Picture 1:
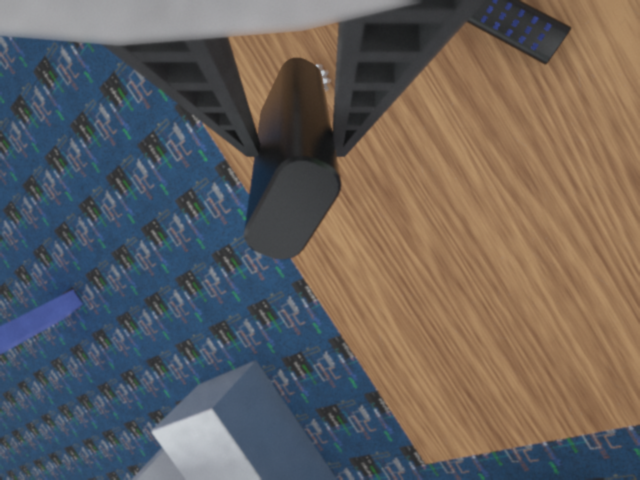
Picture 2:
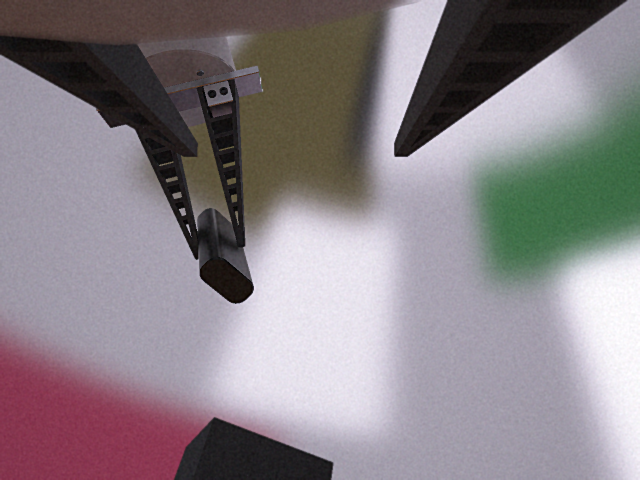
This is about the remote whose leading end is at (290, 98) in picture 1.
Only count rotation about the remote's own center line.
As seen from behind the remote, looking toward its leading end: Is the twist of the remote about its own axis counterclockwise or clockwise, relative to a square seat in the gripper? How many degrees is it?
Clockwise, 28°
